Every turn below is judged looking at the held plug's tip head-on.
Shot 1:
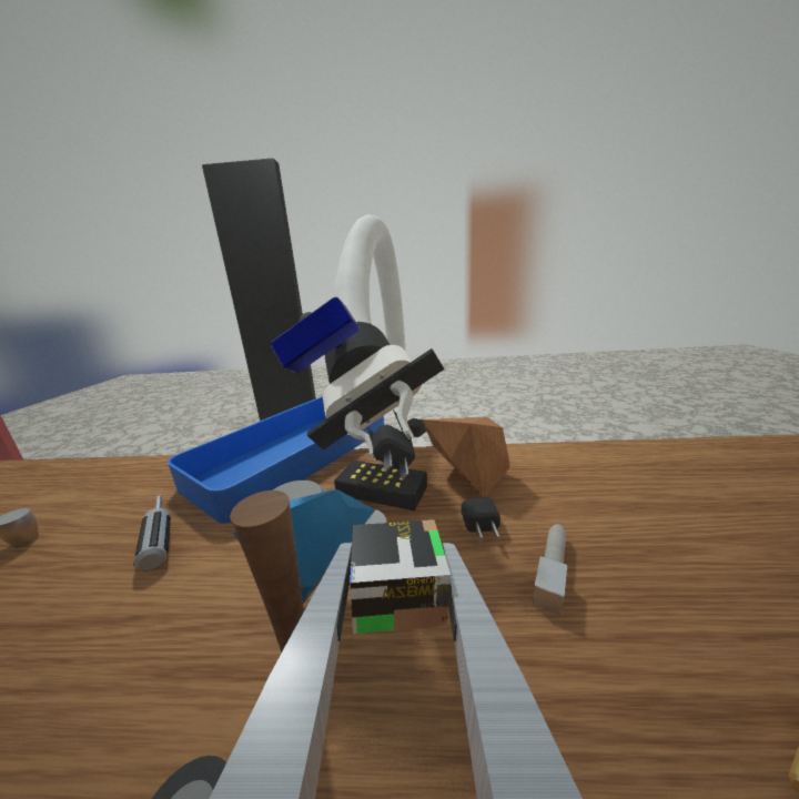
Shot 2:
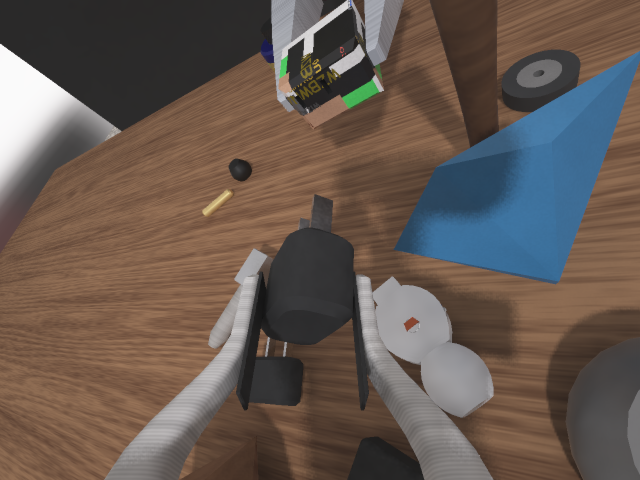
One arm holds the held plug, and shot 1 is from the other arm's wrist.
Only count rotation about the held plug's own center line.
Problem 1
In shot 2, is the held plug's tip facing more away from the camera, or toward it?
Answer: Away
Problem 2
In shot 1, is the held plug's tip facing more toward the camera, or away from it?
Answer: Toward
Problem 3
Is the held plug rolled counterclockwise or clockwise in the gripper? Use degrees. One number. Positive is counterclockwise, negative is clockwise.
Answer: 22.9
